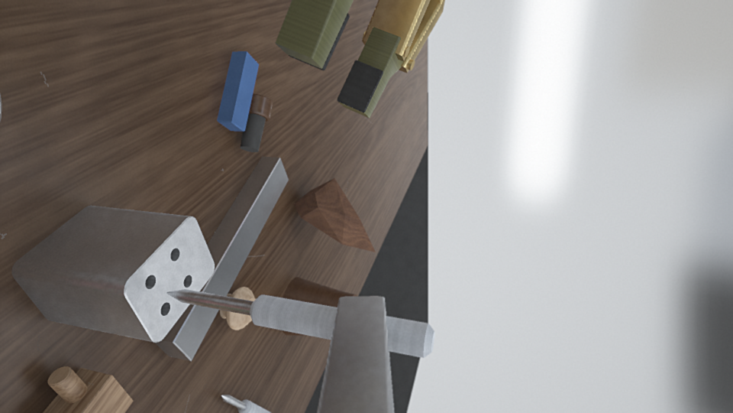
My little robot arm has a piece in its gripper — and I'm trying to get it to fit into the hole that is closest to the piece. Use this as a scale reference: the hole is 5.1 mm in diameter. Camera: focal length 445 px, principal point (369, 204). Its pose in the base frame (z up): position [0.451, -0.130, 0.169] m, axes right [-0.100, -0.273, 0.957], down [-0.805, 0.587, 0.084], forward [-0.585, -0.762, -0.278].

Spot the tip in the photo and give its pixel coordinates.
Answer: (167, 292)
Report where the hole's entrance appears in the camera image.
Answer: (150, 282)
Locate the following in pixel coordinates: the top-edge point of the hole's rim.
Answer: (152, 274)
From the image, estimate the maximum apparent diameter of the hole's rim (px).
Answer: 15
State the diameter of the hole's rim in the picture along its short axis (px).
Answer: 10
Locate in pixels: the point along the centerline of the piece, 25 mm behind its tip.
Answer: (228, 303)
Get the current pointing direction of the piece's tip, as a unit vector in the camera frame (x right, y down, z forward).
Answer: [-0.96, -0.10, 0.27]
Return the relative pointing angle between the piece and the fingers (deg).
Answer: 74
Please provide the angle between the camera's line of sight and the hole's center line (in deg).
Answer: 49
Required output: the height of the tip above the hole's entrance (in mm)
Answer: 6.4
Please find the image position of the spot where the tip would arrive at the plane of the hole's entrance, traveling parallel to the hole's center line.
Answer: (152, 290)
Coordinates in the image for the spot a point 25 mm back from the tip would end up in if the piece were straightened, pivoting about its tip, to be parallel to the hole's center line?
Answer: (228, 302)
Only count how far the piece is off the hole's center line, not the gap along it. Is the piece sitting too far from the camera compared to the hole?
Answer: Yes
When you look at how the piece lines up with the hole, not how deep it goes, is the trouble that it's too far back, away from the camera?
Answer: Yes
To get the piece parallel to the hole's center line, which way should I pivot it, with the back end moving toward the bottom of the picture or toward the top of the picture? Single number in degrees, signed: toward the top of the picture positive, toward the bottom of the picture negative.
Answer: 1
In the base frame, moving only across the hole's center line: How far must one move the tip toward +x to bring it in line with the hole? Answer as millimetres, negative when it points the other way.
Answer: 3.4
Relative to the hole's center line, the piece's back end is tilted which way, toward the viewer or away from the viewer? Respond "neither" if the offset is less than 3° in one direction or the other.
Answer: neither
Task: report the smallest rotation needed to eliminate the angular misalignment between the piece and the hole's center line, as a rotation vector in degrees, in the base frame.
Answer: [0, 1, 0]
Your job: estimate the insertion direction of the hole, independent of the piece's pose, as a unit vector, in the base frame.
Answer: [0.00, 0.00, -1.00]
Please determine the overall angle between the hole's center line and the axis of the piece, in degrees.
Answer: 1
